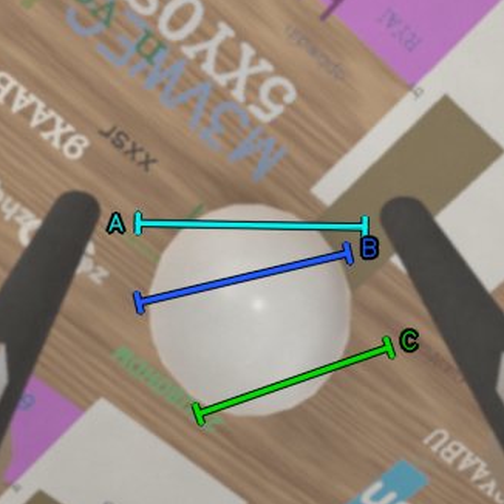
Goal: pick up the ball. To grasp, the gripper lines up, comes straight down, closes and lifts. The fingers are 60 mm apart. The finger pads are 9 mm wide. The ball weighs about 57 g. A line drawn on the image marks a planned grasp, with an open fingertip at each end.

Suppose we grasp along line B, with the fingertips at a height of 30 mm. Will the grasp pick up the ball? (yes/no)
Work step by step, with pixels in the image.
Open fingertips: [138, 302] and [348, 253]
Way in: clear.
The fingers overlap it by 26 mm from their tips.
Width at the pads: 52 mm
Once gripped, the pads press on it about 20° from head-on.
Weight: about 57 g
Center of mass: [249, 304], 10 mm horizontally from the middle of where it's gripped
The pads can hold that.
Answer: yes
